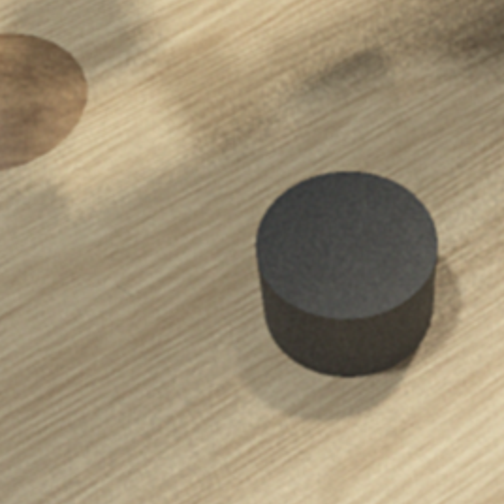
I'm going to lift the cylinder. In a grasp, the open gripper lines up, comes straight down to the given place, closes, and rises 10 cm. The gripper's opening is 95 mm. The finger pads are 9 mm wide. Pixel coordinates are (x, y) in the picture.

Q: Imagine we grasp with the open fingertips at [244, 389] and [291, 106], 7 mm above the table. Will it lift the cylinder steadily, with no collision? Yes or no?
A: No
